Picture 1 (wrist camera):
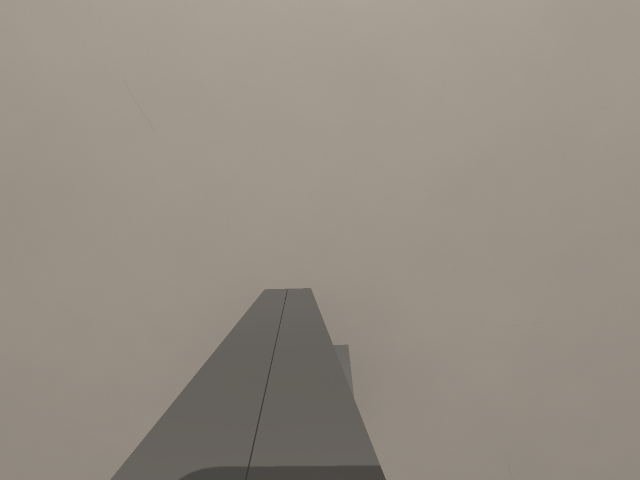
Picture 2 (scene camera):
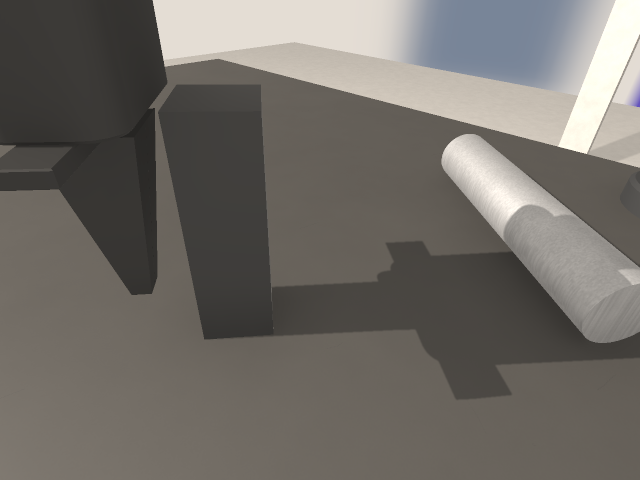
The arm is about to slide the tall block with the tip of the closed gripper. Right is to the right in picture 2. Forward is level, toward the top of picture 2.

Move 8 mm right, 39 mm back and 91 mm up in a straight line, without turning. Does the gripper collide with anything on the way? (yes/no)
no
